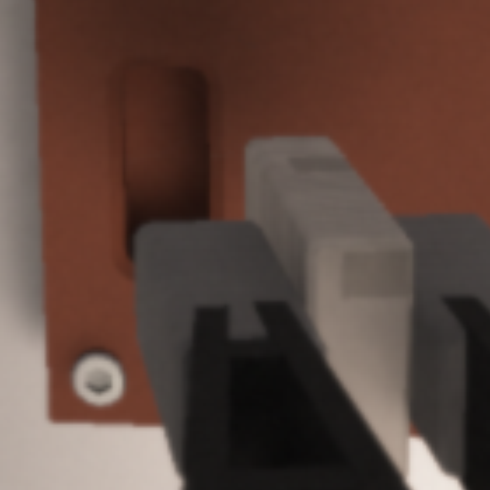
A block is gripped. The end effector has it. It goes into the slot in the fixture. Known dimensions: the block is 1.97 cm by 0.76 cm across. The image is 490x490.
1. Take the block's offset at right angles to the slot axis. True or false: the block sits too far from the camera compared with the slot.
True

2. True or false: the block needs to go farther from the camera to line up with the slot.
False

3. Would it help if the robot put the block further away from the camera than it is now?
No

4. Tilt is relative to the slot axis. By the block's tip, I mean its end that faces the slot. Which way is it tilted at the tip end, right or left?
left

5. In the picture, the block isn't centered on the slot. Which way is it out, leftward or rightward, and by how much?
Rightward, 10.4 mm

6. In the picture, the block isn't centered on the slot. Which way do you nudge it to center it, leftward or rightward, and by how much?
Leftward, 10.4 mm

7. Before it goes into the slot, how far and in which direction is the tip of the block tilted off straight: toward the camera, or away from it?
5° toward the camera
